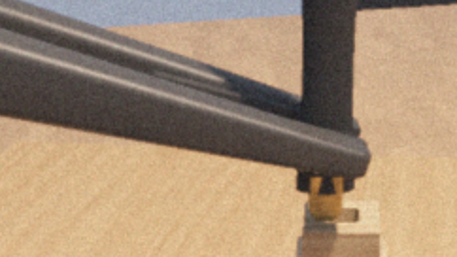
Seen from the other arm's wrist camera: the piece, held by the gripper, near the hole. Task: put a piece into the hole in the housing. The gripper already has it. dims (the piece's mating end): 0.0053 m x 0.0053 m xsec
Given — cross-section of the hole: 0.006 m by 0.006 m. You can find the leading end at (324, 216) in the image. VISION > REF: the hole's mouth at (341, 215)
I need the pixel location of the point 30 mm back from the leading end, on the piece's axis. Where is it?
(328, 37)
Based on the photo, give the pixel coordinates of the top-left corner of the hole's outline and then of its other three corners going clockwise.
(323, 207), (359, 207), (359, 222), (322, 222)
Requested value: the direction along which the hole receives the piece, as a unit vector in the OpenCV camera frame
[0.00, 0.89, 0.45]
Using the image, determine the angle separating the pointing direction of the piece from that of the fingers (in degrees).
74 degrees
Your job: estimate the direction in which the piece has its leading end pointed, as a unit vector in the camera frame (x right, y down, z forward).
[-0.03, 0.88, 0.48]
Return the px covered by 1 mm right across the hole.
6.0
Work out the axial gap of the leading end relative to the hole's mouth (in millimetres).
0 mm
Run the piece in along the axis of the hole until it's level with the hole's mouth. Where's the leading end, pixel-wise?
(324, 218)
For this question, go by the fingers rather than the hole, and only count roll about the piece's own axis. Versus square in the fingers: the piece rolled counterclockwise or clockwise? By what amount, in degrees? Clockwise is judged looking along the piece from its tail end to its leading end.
Can't tell exactly from this view: probably between 7 degrees clockwise and 21 degrees counterclockwise. A closer look or another angle would help.
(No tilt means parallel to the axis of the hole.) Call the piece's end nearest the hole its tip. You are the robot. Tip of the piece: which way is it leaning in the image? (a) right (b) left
b
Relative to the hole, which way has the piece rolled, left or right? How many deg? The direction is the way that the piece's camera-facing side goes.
Unclear from this view: probably between 10 degrees left and 18 degrees right. I'd look again from closer, or from another side.
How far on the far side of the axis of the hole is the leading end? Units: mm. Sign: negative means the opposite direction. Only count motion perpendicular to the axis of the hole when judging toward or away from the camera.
-1
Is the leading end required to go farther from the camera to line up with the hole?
Yes
